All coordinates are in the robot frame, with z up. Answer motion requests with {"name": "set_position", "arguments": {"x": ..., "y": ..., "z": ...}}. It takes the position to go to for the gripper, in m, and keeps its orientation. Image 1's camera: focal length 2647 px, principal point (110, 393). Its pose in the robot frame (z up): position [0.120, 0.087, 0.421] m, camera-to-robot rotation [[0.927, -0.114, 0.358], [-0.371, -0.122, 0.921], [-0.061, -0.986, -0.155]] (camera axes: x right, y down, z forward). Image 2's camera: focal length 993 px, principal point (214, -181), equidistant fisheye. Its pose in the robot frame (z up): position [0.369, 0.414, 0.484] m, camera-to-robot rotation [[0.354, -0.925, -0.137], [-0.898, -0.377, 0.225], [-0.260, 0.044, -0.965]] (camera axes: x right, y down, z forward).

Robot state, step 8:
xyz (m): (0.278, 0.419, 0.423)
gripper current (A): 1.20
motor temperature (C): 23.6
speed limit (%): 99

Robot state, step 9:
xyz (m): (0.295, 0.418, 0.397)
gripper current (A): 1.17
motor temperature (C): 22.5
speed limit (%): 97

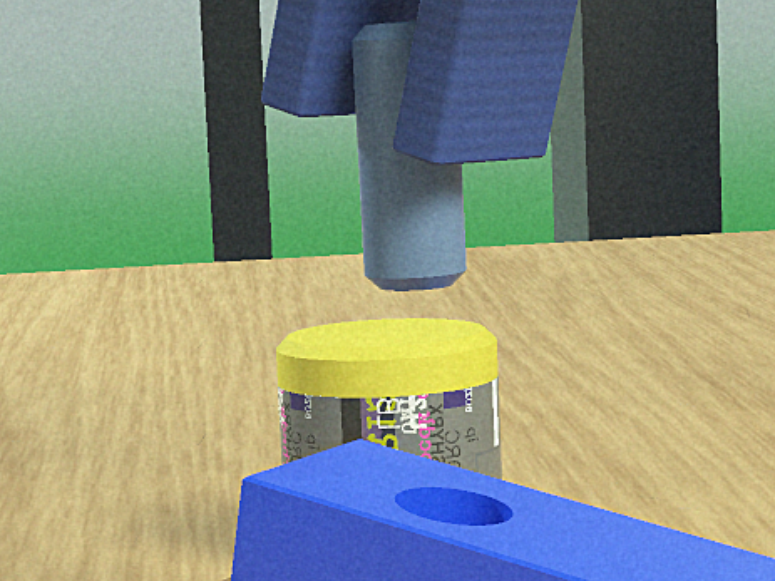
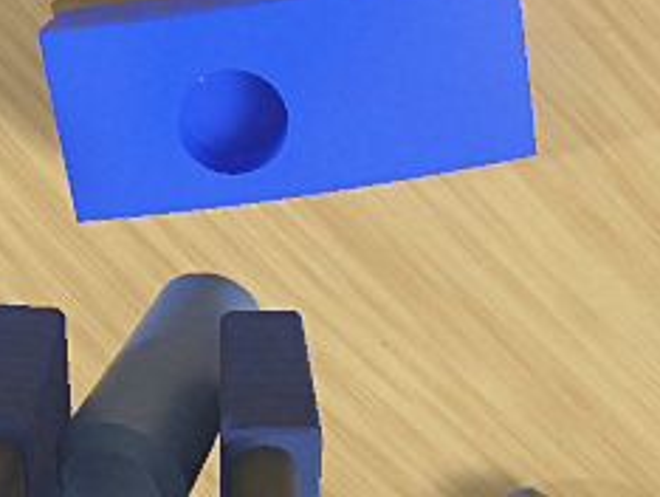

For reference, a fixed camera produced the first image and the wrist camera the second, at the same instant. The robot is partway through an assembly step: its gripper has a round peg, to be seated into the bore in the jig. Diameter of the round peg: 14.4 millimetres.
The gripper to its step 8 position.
{"name": "set_position", "arguments": {"x": 0.278, "y": 0.419, "z": 0.423}}
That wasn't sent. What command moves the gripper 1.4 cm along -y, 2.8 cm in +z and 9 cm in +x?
{"name": "set_position", "arguments": {"x": 0.385, "y": 0.404, "z": 0.425}}
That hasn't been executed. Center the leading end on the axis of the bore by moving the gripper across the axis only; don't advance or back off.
{"name": "set_position", "arguments": {"x": 0.309, "y": 0.423, "z": 0.396}}
